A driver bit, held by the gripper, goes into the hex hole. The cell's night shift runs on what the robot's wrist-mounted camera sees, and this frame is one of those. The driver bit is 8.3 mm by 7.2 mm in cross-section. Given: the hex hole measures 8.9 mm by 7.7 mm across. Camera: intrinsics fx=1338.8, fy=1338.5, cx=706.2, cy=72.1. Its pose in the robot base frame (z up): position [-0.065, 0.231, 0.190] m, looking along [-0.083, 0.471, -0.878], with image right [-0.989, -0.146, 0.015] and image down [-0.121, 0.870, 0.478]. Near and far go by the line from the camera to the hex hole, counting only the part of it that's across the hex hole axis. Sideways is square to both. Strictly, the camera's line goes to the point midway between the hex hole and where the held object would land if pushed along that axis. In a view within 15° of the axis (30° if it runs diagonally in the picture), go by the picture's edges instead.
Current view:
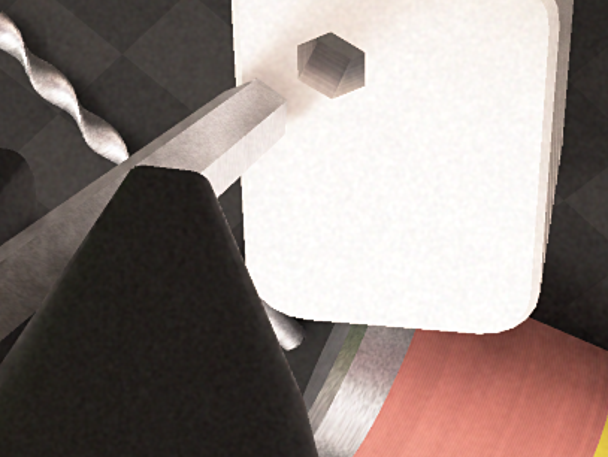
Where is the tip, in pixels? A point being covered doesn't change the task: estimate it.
(255, 112)
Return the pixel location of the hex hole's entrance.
(331, 66)
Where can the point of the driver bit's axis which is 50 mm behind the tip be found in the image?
(77, 255)
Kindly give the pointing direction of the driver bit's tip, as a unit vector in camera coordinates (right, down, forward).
[-0.05, -0.19, 0.98]
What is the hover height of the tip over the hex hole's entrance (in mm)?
2 mm
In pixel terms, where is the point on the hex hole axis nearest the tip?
(326, 75)
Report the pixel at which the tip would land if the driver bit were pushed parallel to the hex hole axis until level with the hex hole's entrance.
(261, 102)
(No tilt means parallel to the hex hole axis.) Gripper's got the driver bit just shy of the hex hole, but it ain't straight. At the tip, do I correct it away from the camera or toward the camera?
Toward
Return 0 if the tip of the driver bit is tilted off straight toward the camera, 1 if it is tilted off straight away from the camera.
1
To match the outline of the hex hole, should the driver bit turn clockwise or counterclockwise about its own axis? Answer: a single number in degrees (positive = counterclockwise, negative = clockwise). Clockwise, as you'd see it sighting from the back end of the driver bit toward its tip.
2
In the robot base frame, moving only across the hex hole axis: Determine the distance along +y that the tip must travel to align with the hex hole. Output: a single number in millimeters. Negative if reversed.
-6
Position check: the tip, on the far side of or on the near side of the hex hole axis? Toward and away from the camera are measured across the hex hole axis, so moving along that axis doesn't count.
far side
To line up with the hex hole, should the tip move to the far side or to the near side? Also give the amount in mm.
near side, 9 mm
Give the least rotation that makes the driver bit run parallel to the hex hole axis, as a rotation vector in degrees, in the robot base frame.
[-17, 0, 0]
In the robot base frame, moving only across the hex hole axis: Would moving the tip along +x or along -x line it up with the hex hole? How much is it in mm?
-x, 8 mm
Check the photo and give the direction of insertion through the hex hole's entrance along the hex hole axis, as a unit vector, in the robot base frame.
[0.00, 0.00, -1.00]
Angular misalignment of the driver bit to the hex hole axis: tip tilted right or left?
right
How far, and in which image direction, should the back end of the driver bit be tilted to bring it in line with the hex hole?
7° to the right
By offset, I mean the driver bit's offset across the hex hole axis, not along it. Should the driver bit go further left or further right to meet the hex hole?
right
